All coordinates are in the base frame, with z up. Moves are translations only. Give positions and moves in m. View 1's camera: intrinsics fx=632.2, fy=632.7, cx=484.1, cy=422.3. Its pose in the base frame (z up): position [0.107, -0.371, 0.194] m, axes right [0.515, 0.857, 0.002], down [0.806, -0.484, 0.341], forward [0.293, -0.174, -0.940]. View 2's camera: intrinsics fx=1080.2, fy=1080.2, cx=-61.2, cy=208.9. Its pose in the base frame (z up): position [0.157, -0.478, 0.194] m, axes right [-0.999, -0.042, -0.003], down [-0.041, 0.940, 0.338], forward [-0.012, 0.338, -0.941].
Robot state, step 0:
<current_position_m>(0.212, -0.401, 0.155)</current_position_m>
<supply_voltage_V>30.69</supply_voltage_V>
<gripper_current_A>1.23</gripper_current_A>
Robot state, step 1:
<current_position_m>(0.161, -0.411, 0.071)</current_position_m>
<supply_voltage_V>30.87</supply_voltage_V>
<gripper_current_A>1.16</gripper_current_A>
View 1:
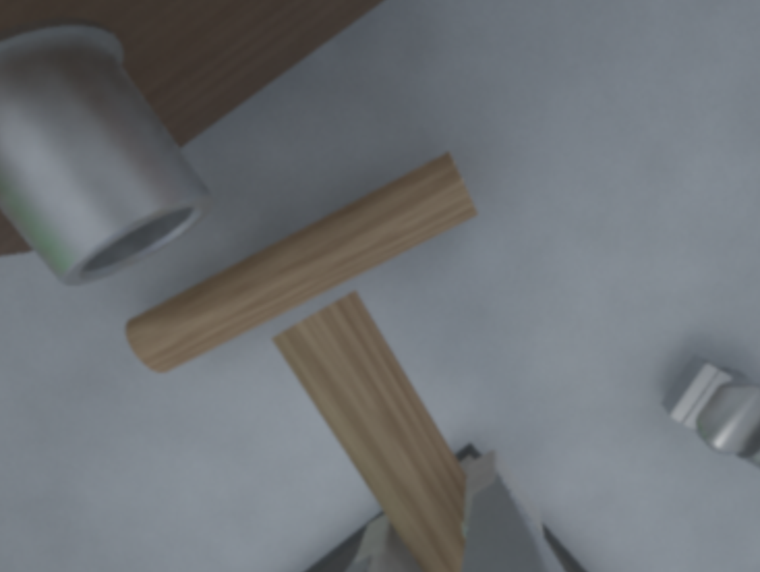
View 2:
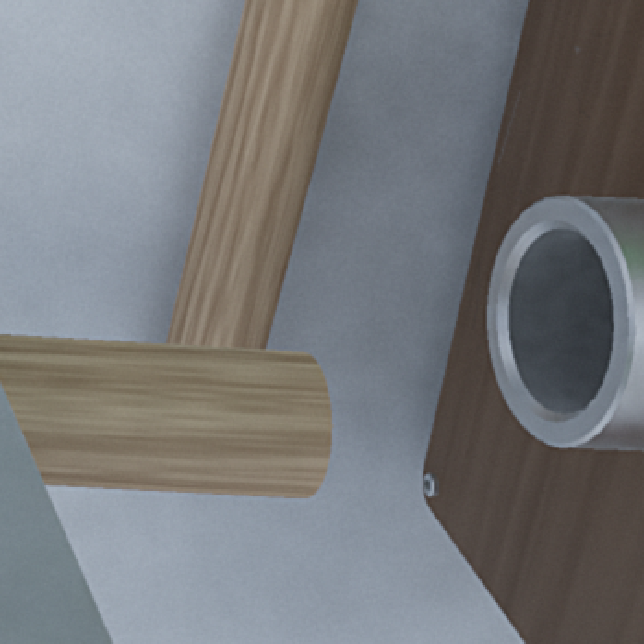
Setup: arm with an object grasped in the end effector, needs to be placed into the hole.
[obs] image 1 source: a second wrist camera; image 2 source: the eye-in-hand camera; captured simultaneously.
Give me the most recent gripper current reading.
1.16 A
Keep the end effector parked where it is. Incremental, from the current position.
(0.000, 0.000, 0.000)
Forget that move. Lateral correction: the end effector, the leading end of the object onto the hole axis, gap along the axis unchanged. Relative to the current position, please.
(0.000, -0.017, 0.003)
